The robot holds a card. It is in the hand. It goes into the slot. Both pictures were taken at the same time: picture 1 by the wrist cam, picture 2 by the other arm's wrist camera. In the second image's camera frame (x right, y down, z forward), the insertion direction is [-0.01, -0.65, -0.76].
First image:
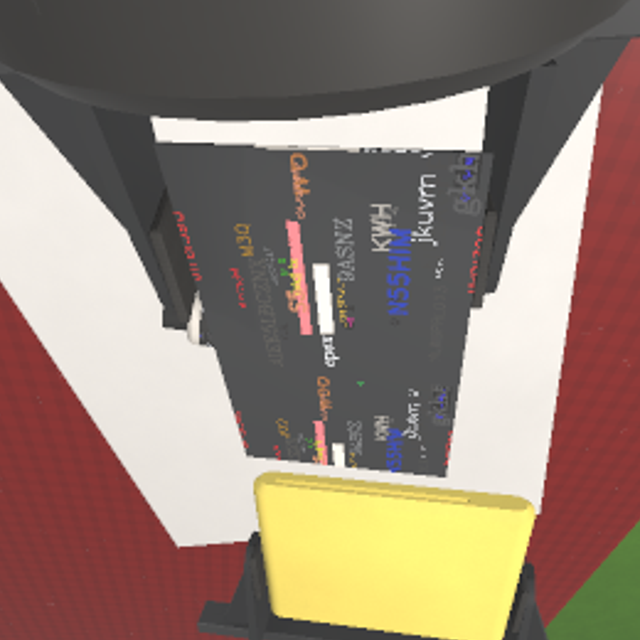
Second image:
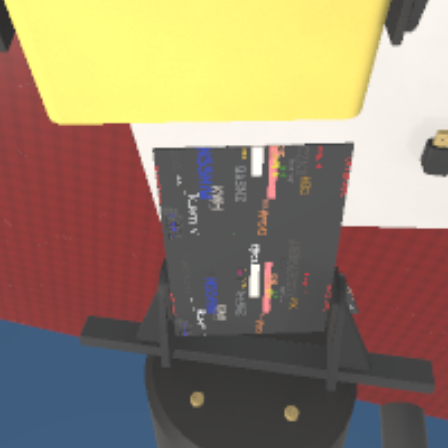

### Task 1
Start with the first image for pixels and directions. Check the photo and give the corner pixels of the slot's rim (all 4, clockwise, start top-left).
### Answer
(278, 479), (465, 498), (465, 501), (277, 482)
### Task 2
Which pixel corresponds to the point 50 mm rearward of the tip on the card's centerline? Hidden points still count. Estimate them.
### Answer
(332, 323)
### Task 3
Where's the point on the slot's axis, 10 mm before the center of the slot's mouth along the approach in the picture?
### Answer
(370, 463)
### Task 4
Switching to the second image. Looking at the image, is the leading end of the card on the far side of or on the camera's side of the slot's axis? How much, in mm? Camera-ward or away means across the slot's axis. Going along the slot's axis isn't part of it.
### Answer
Camera's side, 2 mm
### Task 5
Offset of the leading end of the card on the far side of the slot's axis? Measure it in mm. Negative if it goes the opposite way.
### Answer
-2
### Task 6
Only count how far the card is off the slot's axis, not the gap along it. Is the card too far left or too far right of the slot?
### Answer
right
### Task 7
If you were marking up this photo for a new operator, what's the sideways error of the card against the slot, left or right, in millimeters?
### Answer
Right, 7 mm
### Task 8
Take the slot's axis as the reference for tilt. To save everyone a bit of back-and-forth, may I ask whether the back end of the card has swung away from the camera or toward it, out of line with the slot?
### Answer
Toward
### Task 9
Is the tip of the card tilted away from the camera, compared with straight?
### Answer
Yes
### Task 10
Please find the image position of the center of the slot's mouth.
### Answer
(227, 115)
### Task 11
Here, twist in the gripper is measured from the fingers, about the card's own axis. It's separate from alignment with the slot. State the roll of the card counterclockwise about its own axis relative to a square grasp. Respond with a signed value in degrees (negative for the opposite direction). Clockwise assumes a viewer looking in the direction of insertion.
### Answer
-10
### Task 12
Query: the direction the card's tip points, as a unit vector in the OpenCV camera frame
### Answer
[-0.02, -0.80, -0.59]
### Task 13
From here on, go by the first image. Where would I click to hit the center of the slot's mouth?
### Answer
(369, 490)
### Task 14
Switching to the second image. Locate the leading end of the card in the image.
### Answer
(253, 145)
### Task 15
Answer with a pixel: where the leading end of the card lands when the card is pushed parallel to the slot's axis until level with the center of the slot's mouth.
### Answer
(254, 120)
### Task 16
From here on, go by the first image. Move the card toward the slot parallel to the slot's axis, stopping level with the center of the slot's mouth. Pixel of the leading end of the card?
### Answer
(344, 492)
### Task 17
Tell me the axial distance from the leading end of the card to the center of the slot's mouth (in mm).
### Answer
10 mm
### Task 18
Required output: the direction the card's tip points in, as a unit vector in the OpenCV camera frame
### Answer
[0.05, 0.64, 0.77]
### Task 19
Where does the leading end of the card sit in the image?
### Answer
(344, 465)
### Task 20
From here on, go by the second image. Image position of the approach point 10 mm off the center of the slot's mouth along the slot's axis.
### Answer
(228, 140)
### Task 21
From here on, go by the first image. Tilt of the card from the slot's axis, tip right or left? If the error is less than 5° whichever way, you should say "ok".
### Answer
ok
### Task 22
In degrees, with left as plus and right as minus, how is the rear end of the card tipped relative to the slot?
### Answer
+2°
